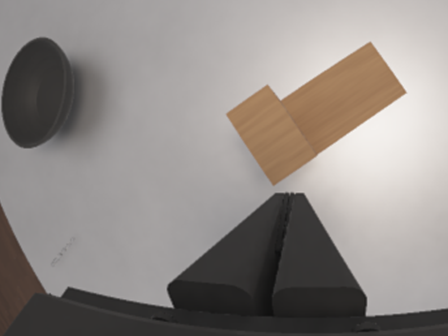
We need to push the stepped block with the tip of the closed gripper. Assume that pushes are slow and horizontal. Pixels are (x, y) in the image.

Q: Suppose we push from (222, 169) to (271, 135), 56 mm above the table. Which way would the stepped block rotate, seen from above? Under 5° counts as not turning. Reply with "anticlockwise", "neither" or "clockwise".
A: neither
